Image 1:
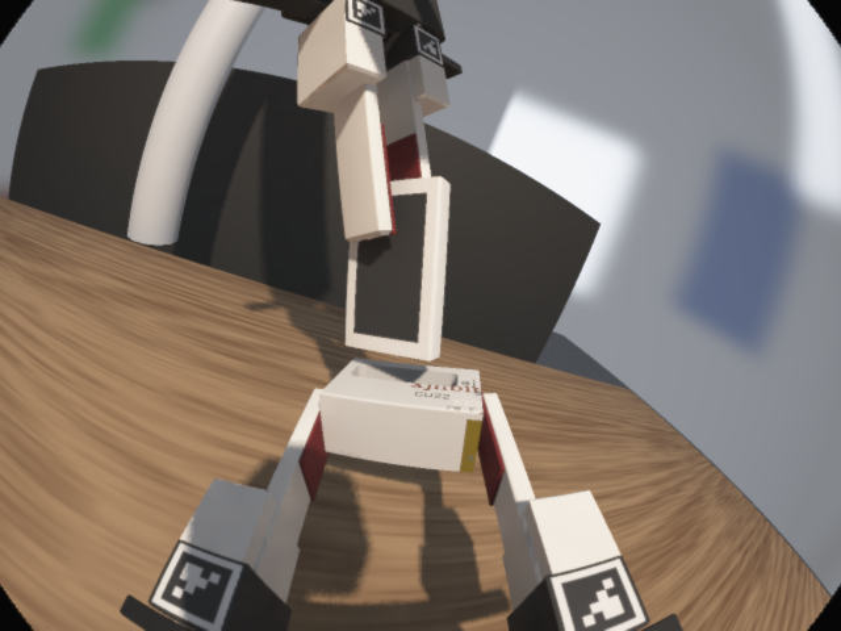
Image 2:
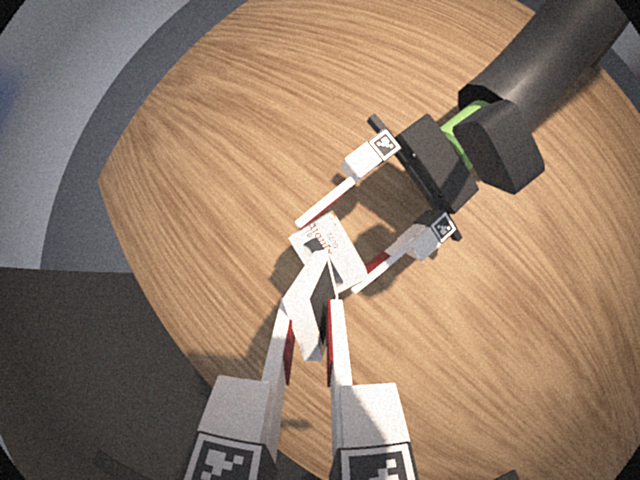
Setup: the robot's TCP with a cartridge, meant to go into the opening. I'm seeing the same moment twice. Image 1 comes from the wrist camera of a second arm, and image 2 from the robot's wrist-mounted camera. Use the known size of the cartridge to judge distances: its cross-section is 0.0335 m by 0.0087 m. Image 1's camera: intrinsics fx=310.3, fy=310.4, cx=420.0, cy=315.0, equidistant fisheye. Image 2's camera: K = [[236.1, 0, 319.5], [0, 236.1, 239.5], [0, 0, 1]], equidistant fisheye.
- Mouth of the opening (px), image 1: (404, 374)
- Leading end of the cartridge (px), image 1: (390, 350)
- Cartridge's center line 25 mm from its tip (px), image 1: (393, 276)
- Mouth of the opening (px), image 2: (323, 264)
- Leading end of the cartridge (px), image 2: (326, 276)
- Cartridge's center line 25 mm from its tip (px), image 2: (318, 295)
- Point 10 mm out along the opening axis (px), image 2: (321, 269)
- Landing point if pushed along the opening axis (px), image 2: (327, 271)
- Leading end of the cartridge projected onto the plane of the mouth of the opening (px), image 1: (389, 372)

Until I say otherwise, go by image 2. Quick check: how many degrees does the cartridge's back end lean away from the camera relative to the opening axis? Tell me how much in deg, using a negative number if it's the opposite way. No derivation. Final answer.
+4

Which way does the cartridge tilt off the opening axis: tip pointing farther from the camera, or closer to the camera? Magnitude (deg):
4 degrees closer

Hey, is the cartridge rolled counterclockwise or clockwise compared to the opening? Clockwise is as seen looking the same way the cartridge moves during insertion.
Clockwise

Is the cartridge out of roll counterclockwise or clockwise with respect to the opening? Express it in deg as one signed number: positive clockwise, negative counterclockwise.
+18

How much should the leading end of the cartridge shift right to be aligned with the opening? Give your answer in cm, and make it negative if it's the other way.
-0.34

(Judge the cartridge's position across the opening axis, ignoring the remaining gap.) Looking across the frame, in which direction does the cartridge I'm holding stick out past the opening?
To the right.

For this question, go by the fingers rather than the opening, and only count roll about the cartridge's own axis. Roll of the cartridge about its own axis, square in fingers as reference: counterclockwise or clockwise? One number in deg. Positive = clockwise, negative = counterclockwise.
-15

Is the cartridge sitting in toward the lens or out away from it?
out

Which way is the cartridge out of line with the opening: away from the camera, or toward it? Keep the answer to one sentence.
It is out of line away from the camera.

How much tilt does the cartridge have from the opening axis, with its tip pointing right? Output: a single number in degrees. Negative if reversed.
+4

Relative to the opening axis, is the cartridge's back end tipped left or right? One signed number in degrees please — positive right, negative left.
-4

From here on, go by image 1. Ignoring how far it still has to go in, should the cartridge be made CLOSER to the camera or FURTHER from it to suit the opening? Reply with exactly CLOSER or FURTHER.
CLOSER

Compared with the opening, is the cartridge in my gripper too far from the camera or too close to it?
It's too far from the camera.
